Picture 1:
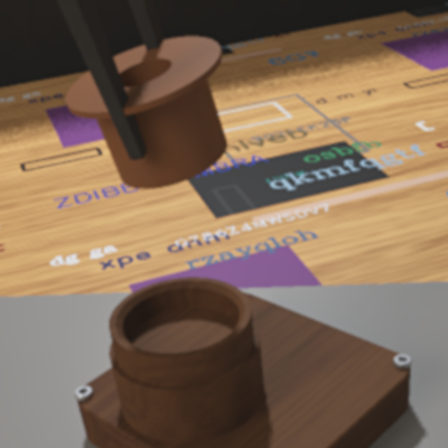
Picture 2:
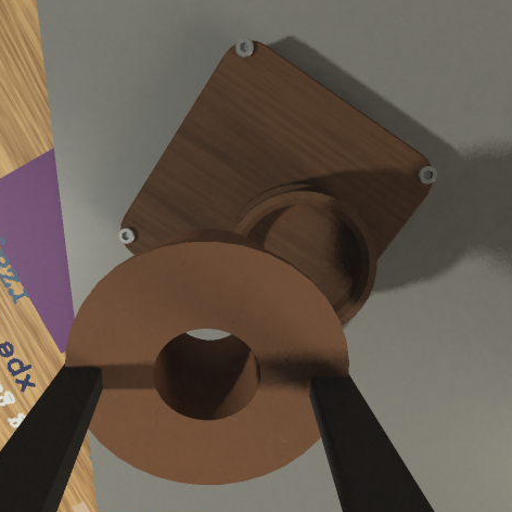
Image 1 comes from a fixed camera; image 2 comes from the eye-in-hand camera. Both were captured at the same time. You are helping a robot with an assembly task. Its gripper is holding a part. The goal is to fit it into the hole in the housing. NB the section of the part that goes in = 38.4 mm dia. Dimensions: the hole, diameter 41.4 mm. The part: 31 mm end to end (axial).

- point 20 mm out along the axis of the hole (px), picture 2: (306, 279)
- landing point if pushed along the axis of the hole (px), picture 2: (223, 268)
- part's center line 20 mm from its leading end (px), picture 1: (153, 104)
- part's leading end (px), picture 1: (173, 158)
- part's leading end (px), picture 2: (209, 304)
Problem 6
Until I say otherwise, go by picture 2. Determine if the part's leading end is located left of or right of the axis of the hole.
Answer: left
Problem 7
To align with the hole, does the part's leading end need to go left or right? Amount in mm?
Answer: 25.8 mm right
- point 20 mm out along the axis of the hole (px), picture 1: (172, 265)
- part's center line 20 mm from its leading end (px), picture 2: (208, 346)
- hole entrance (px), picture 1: (180, 314)
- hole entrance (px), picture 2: (300, 266)
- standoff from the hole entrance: 46.5 mm
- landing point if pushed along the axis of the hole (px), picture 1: (190, 276)
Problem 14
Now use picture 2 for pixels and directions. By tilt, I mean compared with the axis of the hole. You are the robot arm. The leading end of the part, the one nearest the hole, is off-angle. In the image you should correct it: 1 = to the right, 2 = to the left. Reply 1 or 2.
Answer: 1
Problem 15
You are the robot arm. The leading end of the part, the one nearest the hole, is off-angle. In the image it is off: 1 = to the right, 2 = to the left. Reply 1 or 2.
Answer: 2
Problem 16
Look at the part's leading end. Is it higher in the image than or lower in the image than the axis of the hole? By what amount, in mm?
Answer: 1.2 mm lower
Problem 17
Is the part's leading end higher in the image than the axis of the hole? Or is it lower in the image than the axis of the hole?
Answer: lower
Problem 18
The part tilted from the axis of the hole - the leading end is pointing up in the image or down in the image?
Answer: up
